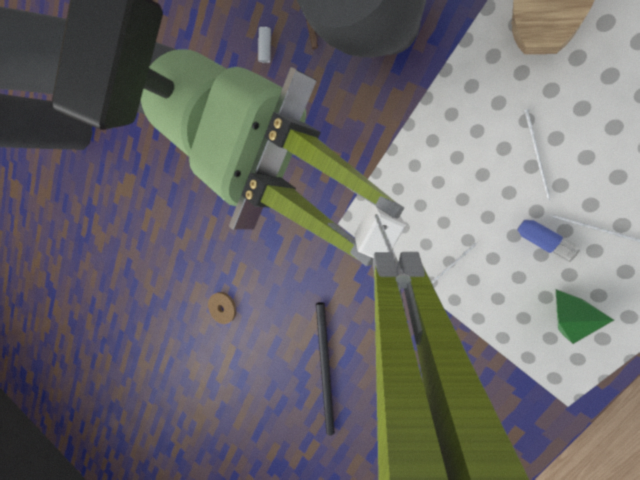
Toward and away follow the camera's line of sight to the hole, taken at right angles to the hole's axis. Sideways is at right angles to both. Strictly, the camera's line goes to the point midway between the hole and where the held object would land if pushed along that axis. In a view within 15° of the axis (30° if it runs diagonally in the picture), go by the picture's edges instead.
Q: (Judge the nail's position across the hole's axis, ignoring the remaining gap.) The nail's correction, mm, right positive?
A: 1.7 mm
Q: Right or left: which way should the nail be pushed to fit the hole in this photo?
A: It should be pushed to the right.
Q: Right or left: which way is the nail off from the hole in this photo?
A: It's off to the left.
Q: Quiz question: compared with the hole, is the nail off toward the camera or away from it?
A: Toward it
